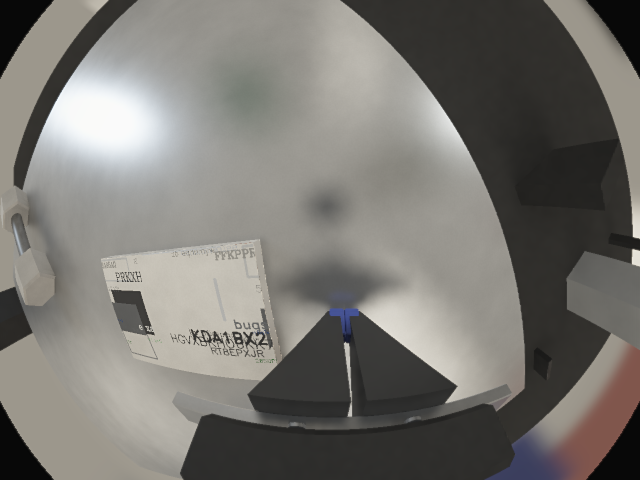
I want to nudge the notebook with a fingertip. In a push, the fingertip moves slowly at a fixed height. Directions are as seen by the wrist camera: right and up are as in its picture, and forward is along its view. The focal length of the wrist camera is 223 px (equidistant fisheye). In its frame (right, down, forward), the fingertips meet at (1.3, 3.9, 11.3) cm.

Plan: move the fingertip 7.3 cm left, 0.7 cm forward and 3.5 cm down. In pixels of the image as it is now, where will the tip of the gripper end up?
(226, 355)

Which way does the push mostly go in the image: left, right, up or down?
left

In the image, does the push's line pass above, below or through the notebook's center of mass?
Below it

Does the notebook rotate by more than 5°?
Yes.

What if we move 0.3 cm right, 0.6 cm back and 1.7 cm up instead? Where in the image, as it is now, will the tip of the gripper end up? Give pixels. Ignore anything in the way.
(351, 284)

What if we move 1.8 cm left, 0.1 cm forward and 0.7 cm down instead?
(310, 324)
